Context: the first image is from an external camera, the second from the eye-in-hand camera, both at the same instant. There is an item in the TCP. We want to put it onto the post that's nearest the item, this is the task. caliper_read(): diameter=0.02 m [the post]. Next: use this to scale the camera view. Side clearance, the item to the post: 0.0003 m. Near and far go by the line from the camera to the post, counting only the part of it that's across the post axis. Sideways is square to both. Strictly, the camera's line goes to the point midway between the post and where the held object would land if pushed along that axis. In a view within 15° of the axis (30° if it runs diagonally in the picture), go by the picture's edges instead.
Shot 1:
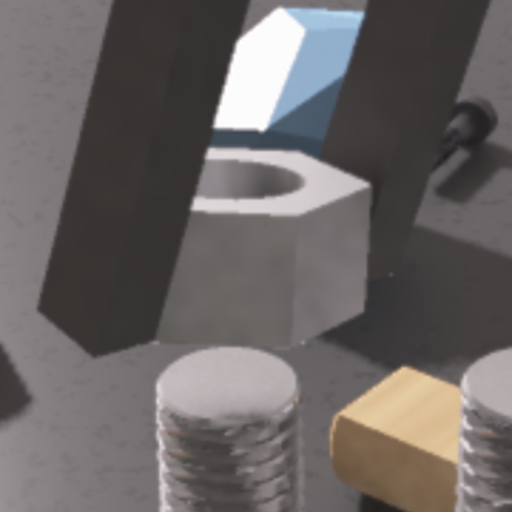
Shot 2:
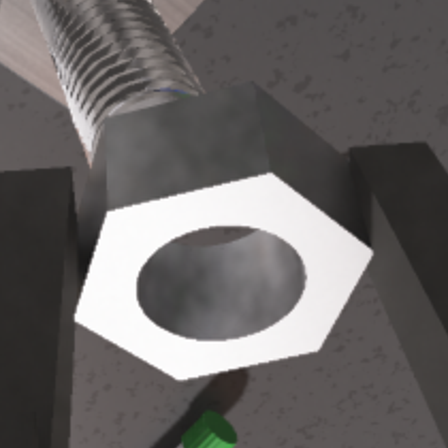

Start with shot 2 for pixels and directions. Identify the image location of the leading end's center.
[208, 191]

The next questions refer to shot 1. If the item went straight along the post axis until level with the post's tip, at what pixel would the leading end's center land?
[222, 398]

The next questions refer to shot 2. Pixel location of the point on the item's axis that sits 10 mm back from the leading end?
[215, 245]

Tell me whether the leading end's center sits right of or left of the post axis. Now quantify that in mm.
3.8 mm right

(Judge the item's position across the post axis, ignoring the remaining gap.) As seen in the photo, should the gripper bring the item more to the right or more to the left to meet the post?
It should bring it more to the left.

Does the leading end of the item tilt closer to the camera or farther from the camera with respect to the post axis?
closer

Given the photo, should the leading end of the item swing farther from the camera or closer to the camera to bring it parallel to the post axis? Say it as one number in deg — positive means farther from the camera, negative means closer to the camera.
2.3

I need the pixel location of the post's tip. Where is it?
[158, 151]

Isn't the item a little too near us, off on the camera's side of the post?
Yes

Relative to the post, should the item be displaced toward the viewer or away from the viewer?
Away from the viewer

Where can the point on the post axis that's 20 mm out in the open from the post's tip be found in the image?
[196, 236]

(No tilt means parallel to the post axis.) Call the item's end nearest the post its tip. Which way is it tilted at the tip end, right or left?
right

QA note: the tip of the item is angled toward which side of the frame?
Right

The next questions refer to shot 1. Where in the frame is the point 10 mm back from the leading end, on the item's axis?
[222, 231]

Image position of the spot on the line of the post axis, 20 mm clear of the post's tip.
[224, 251]

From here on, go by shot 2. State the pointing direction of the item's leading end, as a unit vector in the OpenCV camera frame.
[-0.05, -0.70, 0.71]

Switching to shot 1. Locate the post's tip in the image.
[228, 382]

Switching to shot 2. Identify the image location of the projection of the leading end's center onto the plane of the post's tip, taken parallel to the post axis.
[180, 135]

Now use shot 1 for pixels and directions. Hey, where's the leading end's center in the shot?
[219, 306]

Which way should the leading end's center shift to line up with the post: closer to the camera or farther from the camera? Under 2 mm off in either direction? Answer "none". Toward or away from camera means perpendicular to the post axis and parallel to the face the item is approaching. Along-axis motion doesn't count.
farther

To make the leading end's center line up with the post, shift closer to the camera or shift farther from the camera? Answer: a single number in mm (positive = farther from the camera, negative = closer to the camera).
3.8
